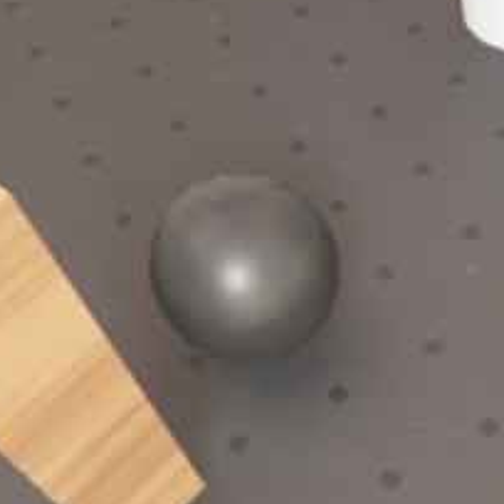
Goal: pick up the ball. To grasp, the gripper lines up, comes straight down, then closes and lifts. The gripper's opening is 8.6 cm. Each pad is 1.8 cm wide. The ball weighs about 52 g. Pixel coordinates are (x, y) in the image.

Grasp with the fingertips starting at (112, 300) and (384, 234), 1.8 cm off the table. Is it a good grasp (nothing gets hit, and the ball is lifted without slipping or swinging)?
Yes.
